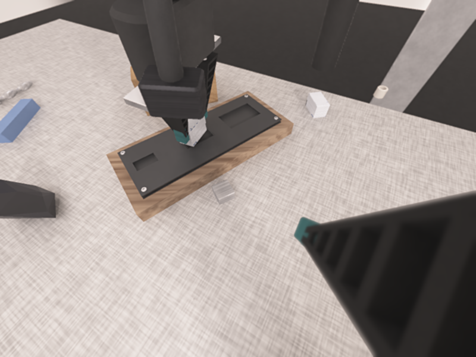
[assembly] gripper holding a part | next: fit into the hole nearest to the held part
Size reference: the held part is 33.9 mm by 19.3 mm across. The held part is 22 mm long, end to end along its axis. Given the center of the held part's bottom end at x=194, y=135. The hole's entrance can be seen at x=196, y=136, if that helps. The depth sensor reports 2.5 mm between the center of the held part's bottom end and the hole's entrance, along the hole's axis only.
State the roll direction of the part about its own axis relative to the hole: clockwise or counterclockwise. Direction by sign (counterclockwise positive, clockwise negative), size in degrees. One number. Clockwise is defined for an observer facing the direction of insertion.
+29

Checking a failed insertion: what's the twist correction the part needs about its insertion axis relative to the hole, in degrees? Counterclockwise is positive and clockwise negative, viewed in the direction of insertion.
-29°

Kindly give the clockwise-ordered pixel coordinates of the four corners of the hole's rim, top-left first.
x=179, y=137, x=204, y=125, x=213, y=134, x=188, y=147

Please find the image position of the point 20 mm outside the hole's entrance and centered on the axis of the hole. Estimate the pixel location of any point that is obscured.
x=193, y=123

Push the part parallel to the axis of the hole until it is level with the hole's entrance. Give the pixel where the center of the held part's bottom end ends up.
x=194, y=137

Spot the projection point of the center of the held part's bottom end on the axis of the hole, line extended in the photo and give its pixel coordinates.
x=196, y=134
